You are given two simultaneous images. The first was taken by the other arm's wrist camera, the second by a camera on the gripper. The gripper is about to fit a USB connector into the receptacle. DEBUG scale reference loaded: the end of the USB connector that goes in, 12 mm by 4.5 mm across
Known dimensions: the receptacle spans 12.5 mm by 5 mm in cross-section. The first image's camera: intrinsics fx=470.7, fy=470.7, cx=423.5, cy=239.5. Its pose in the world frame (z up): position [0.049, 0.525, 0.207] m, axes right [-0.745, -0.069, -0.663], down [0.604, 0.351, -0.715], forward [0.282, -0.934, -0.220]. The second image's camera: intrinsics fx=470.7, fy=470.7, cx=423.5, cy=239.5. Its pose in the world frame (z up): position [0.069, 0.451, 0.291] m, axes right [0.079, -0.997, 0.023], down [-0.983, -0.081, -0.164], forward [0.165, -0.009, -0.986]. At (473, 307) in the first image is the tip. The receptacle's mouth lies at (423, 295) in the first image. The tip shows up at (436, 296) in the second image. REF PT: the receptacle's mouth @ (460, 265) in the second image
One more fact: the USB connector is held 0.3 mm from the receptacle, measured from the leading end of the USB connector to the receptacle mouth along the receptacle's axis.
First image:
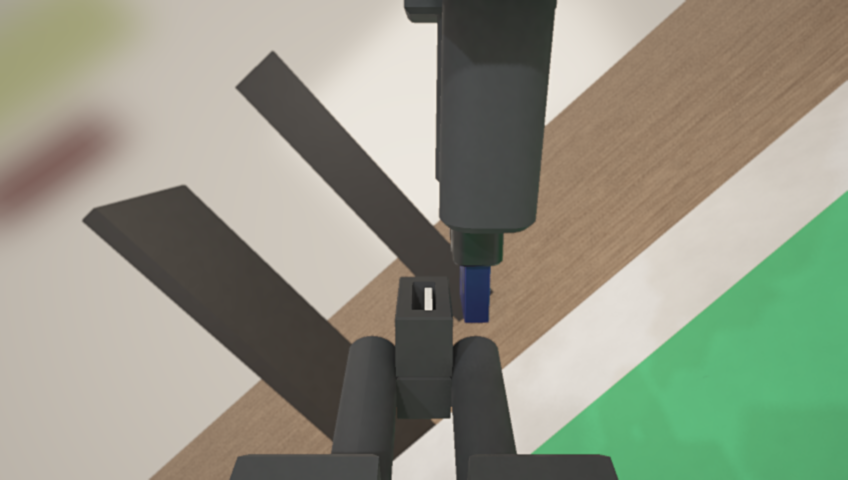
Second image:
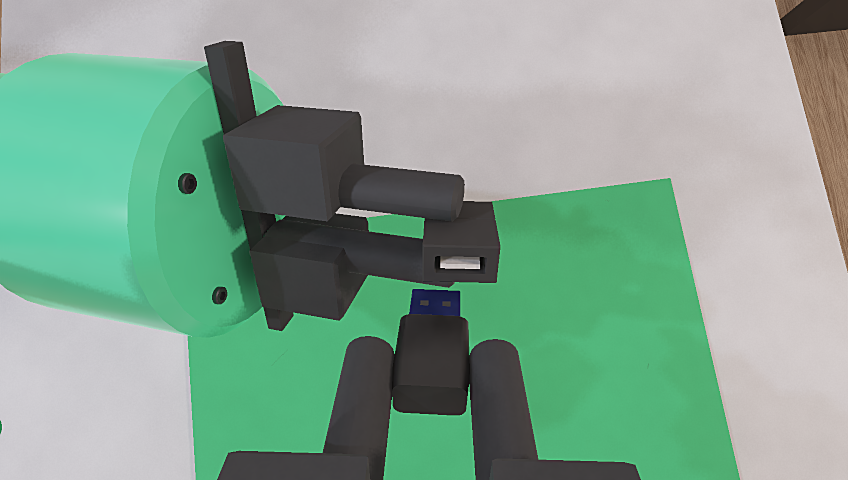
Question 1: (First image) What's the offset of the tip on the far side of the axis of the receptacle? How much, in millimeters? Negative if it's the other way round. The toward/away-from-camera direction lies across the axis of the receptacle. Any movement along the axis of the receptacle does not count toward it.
-5.1
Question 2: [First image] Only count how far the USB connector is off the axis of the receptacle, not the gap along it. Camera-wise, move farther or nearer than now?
Farther
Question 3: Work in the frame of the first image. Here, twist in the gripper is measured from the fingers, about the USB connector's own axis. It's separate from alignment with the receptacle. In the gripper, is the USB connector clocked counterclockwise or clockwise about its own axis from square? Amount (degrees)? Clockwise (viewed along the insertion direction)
0.0 deg
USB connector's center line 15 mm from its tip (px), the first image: (474, 234)
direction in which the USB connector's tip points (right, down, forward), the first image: [0.02, 0.93, 0.38]
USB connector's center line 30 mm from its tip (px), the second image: (430, 389)
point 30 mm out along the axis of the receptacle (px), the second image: (465, 357)
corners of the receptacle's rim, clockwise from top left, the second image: (434, 256), (487, 257), (485, 274), (434, 272)
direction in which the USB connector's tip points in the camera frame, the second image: [0.06, -0.51, 0.86]
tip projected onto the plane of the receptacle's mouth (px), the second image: (436, 295)
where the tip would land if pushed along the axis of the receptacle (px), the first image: (473, 308)
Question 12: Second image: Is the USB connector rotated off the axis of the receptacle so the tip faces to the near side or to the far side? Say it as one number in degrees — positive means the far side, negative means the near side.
1.5
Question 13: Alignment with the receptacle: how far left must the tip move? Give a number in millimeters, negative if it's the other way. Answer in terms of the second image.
-6.1
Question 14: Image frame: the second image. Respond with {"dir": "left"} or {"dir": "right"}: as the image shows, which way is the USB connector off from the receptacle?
{"dir": "left"}
